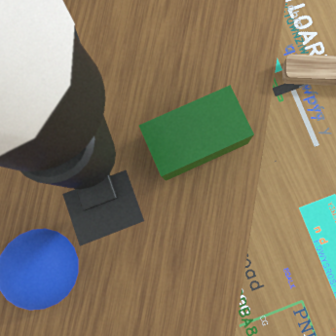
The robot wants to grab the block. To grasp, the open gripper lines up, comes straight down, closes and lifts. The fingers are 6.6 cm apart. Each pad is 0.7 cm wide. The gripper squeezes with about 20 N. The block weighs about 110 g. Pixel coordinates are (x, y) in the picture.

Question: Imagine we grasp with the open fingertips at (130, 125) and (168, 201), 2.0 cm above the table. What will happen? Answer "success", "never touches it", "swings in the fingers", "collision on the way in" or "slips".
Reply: success
